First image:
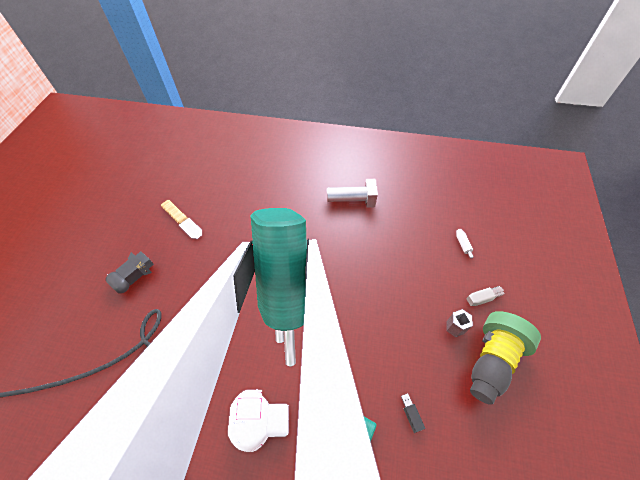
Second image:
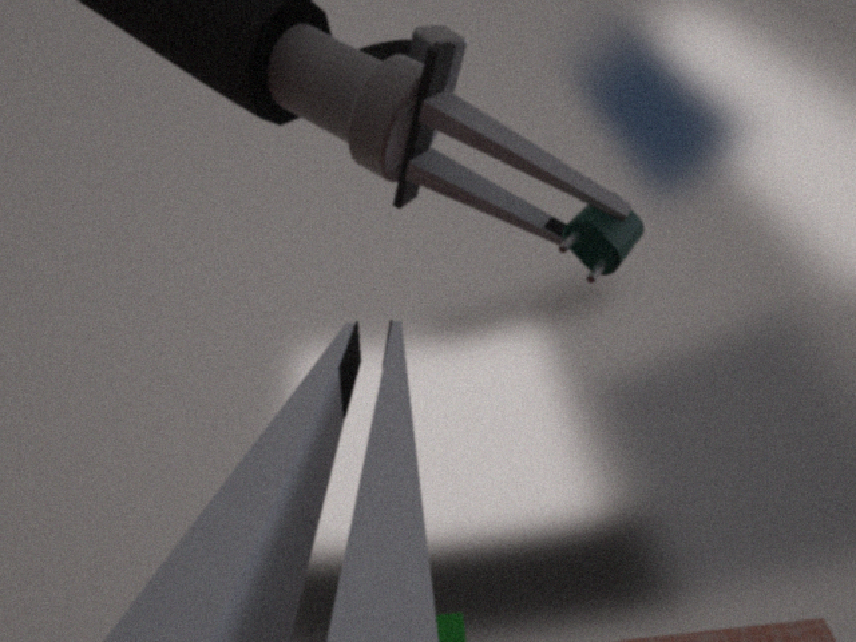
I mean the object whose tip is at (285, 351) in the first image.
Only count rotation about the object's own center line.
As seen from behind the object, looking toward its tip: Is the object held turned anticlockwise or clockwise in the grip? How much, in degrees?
anticlockwise, 18 deg
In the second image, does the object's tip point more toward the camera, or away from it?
toward
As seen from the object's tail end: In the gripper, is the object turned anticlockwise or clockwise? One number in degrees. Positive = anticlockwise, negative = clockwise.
+18
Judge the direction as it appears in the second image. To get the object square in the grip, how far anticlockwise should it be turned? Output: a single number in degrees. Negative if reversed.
+18
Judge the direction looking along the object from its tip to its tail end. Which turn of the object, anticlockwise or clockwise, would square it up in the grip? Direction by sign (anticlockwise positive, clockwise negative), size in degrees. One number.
+18
